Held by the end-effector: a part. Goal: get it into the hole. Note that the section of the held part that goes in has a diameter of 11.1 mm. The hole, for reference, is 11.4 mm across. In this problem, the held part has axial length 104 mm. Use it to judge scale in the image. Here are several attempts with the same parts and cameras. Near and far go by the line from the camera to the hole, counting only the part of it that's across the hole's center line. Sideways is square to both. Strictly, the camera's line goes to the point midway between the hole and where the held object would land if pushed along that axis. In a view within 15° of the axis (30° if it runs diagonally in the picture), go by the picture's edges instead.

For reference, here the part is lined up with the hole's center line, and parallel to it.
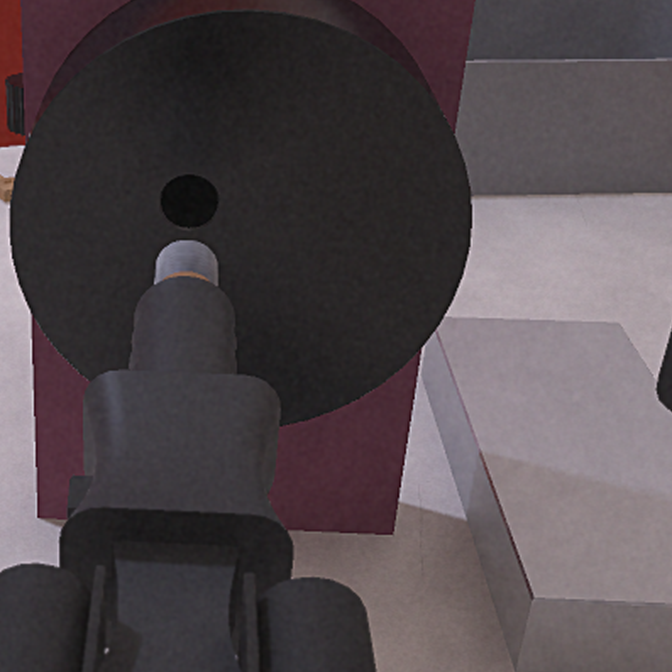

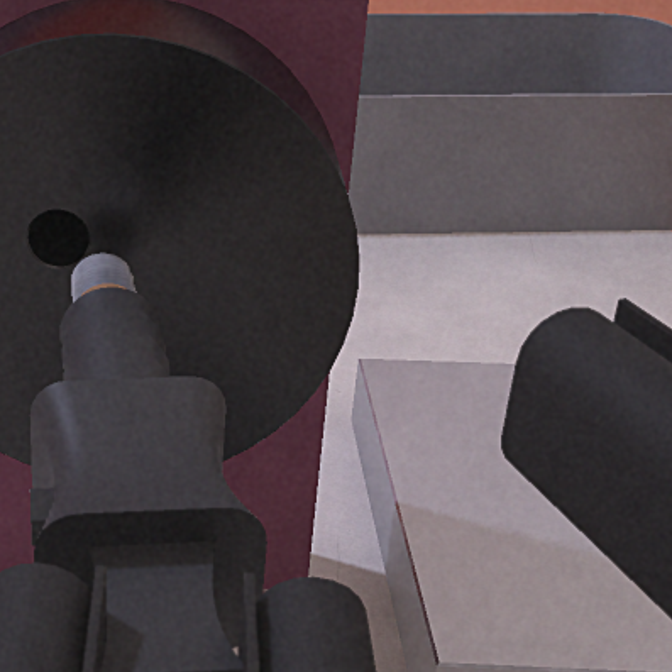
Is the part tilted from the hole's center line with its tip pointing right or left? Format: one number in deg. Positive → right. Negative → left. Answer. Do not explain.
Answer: -8
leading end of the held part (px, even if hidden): (101, 280)
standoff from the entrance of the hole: 11.0 mm

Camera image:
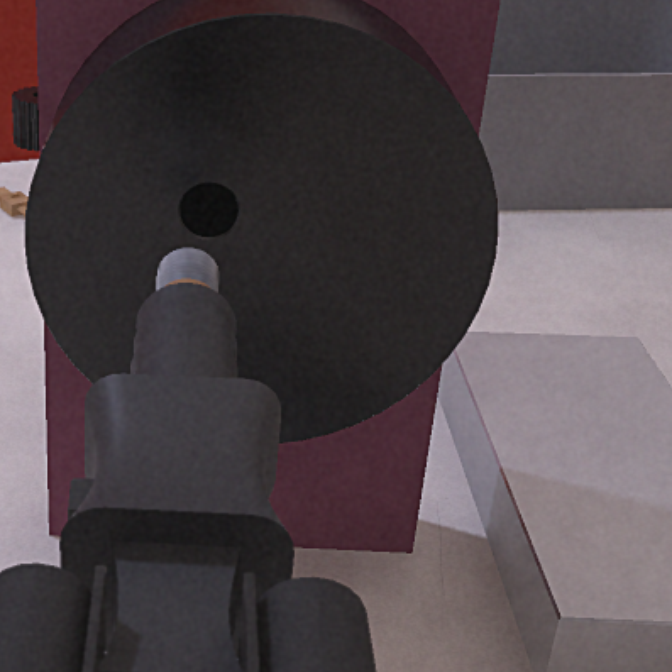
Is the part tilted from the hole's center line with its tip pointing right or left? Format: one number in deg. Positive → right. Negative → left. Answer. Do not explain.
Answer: 0
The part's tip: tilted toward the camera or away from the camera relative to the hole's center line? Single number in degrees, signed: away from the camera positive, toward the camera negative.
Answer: 0
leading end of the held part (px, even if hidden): (188, 274)
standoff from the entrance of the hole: 23.5 mm

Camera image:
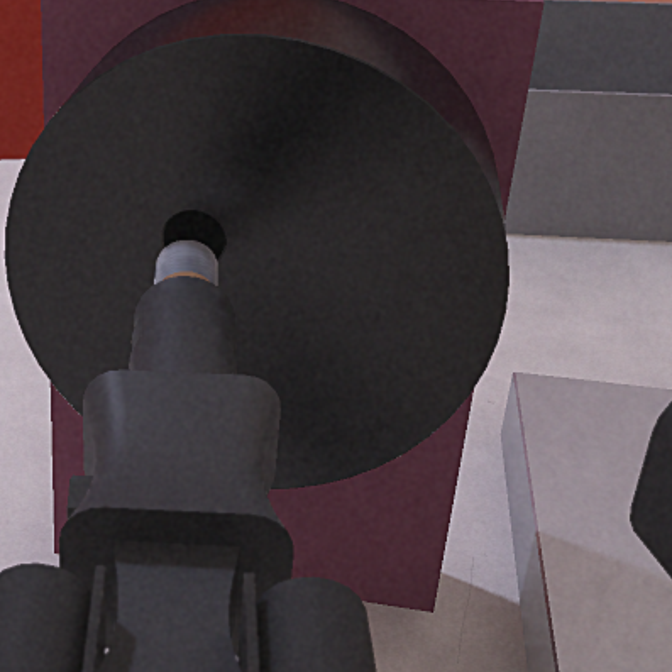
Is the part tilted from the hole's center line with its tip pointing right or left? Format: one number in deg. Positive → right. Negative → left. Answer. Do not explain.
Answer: -9
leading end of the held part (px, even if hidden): (186, 266)
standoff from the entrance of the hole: 7.4 mm

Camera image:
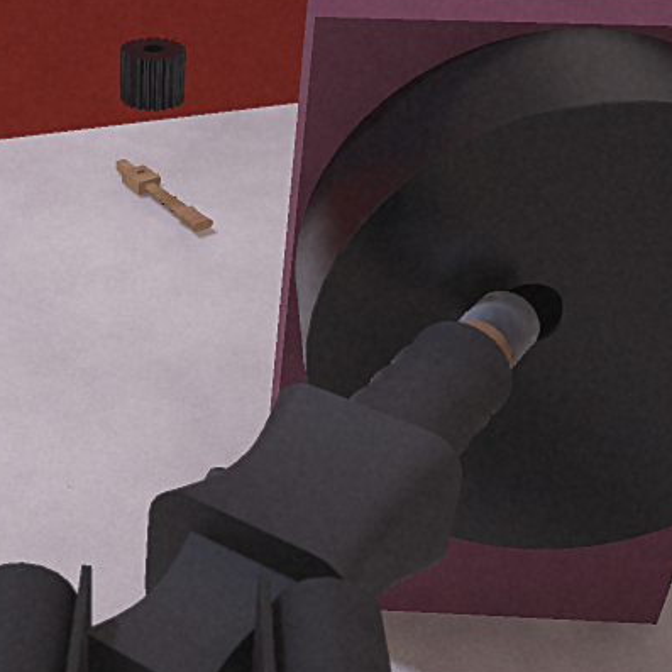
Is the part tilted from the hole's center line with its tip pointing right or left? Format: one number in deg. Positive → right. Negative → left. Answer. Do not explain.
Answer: 27
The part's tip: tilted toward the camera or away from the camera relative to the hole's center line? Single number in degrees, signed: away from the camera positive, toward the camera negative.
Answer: 20
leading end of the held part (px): (506, 321)
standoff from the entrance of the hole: 4.3 mm

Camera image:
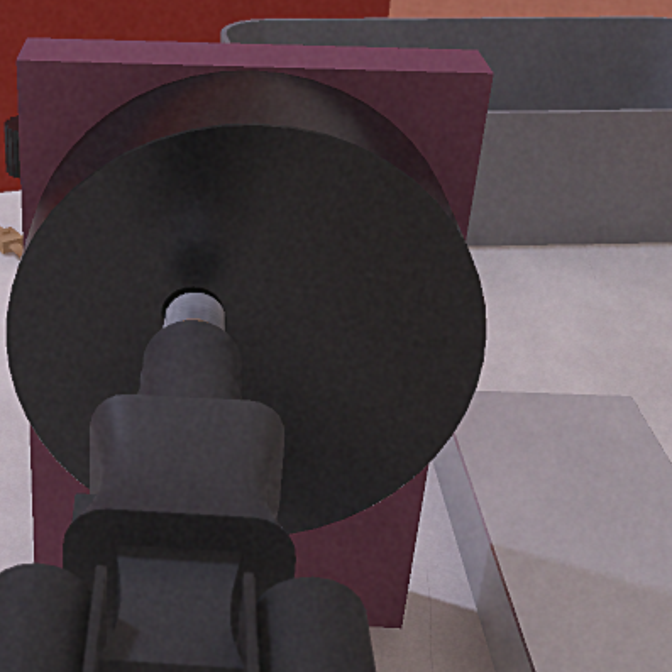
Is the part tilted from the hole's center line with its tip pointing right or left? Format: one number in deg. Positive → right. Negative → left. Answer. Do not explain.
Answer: 1
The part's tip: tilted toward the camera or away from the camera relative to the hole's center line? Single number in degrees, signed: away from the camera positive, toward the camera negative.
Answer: 6
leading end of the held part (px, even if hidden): (195, 319)
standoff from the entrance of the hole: 11.0 mm
